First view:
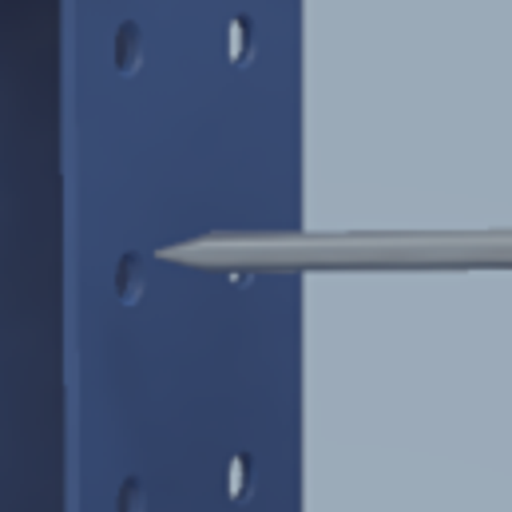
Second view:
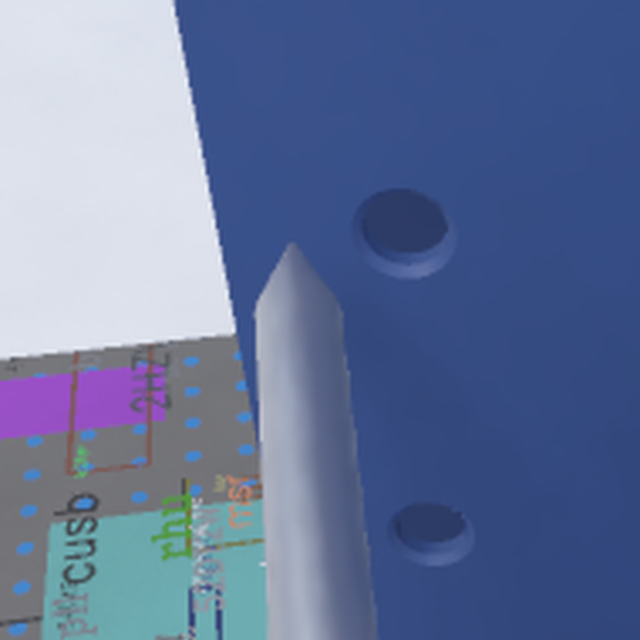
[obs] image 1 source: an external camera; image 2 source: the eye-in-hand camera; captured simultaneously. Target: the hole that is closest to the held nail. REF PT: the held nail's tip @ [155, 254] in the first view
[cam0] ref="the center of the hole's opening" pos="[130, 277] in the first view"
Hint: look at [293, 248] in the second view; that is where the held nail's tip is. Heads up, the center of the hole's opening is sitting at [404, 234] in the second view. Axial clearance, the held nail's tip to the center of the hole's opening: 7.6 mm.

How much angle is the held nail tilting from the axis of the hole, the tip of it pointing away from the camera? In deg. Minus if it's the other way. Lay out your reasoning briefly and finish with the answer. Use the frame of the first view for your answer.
If it were straight, the held nail would be seen about 59° from end-on
It's seen about 69° from end-on
Its rear end leans 69 - 59 = 10° further from the camera, so its tip points nearer to the camera
Final answer: -10
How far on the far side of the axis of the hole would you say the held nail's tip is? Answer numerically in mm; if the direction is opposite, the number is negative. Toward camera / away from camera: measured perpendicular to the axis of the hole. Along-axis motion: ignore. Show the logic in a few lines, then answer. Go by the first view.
The first view: tip at [155, 254], hole at [130, 277]
The second view: tip at [293, 248], hole at [404, 234]
Let g be the gap along the axis, d the offset away from the first view's camera, and s the offset downward in the first view
s ≈ -3.2 mm
In the first view it looks 3.1 mm out along the axis: 0.85 g + 0.52 d = 3.1
In the second view it looks -6.9 mm across the axis (right is positive): 0.99 d + 0.11 s = -6.9
Solving: g = 7.7 mm, d = -6.6 mm
Final answer: -6.6
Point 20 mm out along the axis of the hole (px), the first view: [261, 284]
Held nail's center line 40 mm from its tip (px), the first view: [447, 250]
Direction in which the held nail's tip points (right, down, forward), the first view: [-0.94, -0.04, 0.33]
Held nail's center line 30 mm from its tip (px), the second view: [317, 555]
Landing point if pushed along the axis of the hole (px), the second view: [308, 185]
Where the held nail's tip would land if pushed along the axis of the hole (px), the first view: [105, 251]
